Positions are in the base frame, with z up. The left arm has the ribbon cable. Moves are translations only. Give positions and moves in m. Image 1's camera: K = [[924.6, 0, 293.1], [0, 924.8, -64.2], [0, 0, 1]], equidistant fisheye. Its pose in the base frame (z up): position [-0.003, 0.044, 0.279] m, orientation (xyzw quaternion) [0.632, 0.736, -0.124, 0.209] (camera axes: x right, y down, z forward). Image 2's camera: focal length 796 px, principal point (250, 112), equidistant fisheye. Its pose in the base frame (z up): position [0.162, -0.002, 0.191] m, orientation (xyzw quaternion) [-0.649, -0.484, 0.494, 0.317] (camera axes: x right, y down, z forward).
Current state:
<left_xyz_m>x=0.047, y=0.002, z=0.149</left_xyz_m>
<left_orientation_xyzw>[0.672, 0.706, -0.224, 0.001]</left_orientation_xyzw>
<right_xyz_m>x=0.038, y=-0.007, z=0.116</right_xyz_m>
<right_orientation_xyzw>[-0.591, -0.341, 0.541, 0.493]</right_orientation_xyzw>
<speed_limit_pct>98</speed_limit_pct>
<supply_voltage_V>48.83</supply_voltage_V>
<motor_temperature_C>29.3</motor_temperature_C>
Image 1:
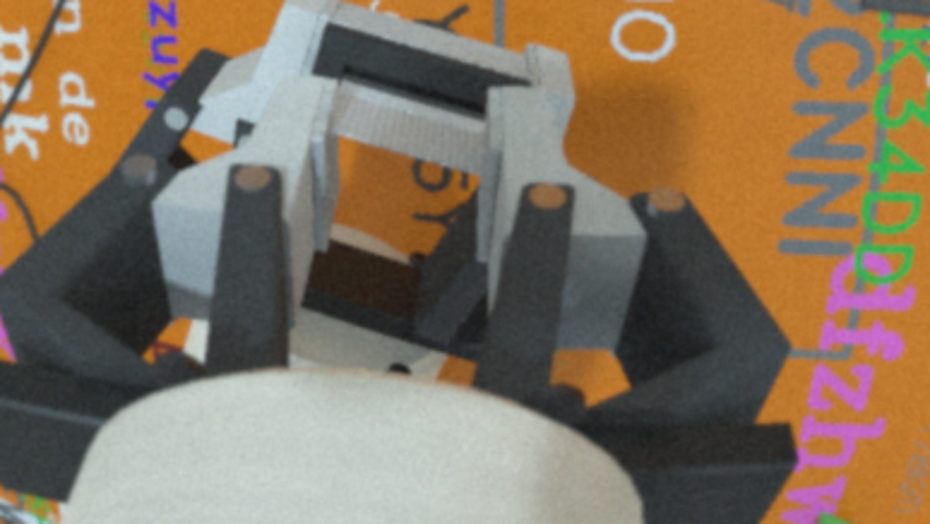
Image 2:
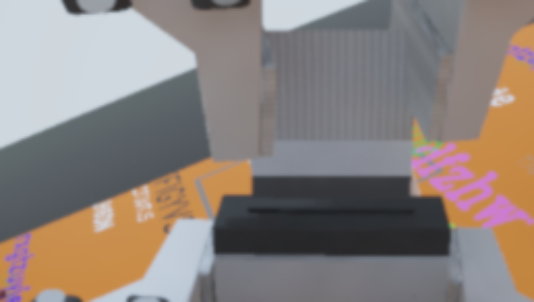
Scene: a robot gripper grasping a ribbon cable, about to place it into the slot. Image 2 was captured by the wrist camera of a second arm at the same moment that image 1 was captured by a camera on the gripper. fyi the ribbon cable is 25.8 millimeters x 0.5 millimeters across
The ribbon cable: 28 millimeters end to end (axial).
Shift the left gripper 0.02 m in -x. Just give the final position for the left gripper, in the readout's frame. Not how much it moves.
x=0.027, y=0.002, z=0.149

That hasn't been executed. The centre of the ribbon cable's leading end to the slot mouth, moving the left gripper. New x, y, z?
x=0.047, y=0.001, z=0.147
